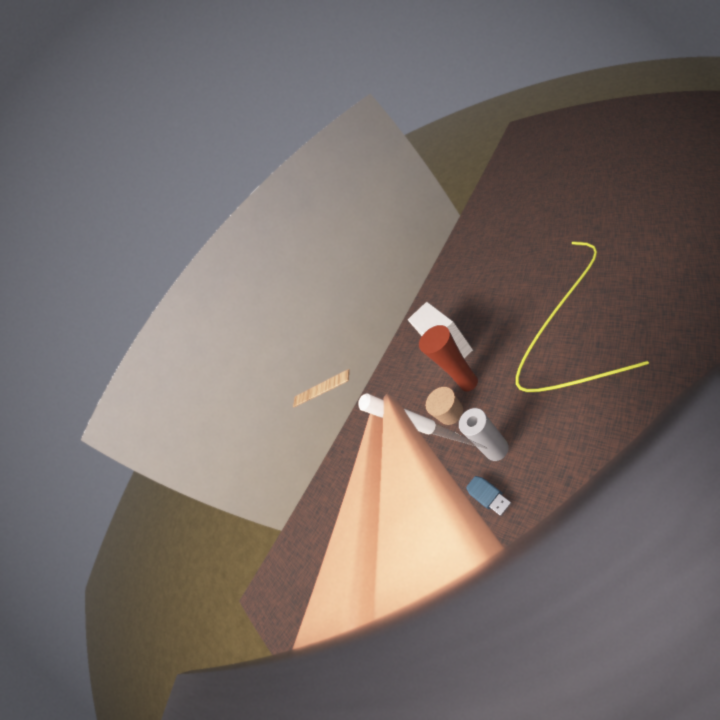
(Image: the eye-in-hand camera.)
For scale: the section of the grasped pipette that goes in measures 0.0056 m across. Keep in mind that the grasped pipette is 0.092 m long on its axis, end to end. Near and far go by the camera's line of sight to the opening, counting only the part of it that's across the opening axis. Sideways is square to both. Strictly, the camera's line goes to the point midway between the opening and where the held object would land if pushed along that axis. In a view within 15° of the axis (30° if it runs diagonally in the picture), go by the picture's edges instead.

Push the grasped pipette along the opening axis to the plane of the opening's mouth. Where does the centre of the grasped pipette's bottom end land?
[494, 455]

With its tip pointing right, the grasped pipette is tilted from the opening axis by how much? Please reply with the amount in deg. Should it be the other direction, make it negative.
+15

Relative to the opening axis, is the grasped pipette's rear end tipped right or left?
Left

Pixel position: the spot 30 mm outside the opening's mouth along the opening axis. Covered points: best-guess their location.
[454, 401]

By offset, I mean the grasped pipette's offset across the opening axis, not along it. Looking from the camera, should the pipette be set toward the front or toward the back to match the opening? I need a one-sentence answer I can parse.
It should be set toward the back.

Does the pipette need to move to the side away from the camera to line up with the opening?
Yes

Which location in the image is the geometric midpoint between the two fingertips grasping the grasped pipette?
[384, 405]

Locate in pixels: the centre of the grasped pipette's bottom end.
[486, 448]

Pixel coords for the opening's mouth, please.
[472, 421]

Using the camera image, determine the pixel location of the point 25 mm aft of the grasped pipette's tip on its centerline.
[462, 439]

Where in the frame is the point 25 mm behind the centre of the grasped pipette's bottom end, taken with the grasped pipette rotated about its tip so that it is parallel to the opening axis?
[471, 432]

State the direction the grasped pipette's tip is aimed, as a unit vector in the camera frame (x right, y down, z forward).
[0.80, 0.38, 0.47]

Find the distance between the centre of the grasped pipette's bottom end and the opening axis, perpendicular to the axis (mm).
31.5

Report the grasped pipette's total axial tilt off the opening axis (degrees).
15
